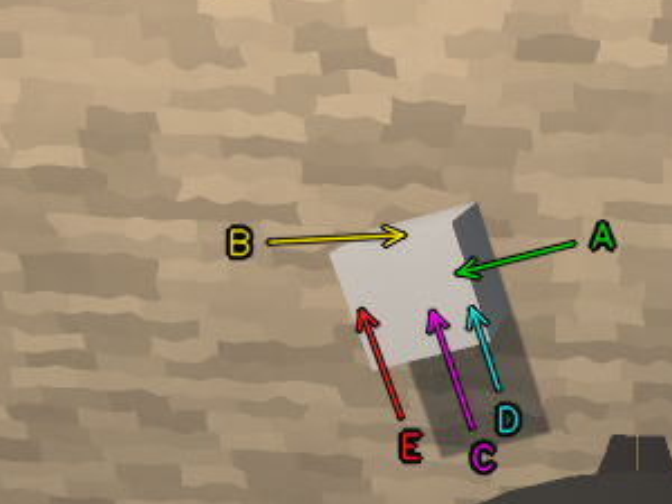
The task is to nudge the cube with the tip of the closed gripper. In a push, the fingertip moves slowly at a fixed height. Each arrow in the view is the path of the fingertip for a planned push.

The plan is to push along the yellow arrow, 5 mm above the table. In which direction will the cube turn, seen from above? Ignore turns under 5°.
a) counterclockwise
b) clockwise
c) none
b

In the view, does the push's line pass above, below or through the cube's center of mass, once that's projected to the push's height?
Above it

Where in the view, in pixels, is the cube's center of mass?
(427, 282)
